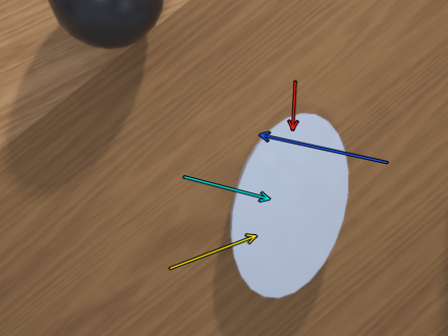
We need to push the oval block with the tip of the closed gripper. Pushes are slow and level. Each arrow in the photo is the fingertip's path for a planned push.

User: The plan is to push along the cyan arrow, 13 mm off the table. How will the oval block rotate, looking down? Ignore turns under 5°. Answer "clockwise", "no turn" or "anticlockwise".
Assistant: no turn
